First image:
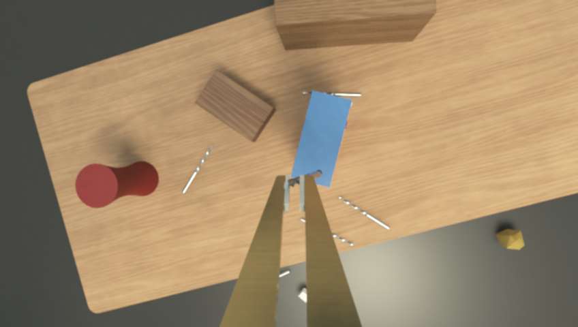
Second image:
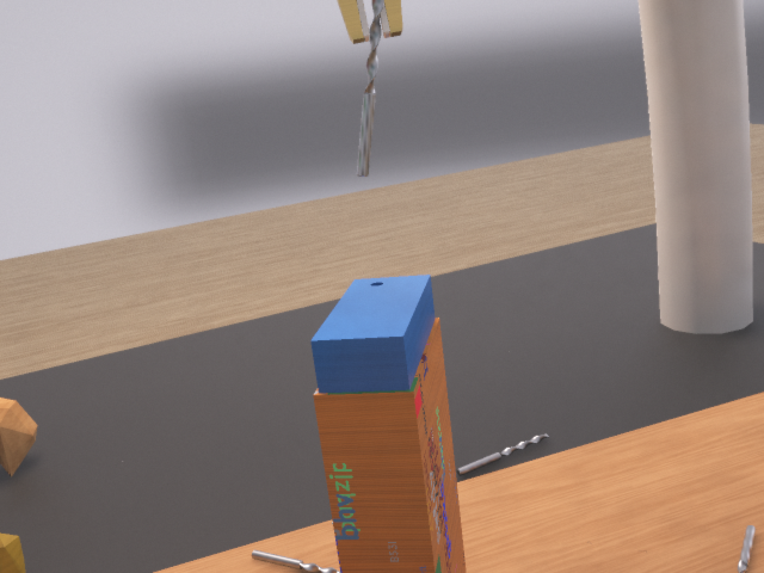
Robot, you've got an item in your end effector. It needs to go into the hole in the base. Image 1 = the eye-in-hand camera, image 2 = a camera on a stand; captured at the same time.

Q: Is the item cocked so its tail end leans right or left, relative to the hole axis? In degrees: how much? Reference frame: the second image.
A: Right, 12°

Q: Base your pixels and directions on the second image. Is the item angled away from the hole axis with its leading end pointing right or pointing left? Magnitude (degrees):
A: Left, 12°

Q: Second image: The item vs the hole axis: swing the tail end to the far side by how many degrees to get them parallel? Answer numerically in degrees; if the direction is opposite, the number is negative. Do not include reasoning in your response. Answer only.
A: -1

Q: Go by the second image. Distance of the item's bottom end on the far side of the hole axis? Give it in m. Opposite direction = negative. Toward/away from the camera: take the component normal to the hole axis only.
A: -0.002

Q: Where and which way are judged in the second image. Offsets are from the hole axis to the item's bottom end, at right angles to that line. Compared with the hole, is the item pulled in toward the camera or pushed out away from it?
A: Pulled in

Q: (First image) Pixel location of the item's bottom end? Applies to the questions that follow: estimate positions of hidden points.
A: (318, 174)

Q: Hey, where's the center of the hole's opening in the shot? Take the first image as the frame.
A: (318, 173)

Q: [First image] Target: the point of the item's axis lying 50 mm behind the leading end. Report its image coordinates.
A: (293, 182)

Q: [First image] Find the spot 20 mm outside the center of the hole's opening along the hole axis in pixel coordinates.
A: (318, 175)

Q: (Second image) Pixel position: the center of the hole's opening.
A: (376, 284)

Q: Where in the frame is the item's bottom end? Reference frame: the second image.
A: (362, 176)

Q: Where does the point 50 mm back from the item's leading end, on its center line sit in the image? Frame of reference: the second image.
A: (376, 23)

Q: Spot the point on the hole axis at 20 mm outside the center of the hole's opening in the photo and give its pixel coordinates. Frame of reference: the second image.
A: (369, 229)

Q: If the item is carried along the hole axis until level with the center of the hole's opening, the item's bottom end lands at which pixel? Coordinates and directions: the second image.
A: (376, 285)

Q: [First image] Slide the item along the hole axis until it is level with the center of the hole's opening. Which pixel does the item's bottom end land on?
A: (319, 170)

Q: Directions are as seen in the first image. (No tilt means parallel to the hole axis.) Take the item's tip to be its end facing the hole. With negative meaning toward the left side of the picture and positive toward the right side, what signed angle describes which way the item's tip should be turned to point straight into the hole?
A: -12°

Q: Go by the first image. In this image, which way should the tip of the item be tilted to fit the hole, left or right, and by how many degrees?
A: Left, 12 degrees
